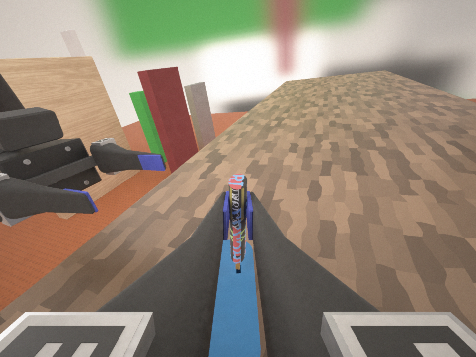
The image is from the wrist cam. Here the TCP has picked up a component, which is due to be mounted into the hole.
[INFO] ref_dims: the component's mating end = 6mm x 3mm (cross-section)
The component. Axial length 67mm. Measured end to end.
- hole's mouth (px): (238, 268)
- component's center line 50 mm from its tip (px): (237, 207)
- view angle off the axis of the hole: 35.9°
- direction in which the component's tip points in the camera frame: [0.00, 0.87, 0.50]
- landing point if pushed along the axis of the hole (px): (238, 272)
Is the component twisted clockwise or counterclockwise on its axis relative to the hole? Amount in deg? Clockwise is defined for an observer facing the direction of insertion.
Hard to tell from this view: somewhere between 13.0° clockwise and 19.0° counterclockwise. A closer look or another angle would help.
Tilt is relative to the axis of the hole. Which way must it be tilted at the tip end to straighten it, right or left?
right
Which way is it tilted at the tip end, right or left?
left
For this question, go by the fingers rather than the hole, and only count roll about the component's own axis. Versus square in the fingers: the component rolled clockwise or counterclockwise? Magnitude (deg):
Unclear from this view: somewhere between 33.0° clockwise and 1.0° clockwise. I'd look again from closer, or from another side.
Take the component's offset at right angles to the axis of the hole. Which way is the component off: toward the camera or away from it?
Toward the camera, 3.1 mm.
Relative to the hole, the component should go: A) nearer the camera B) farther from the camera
B
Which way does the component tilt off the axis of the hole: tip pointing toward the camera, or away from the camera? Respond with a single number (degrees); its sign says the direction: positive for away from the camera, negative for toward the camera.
+0.2
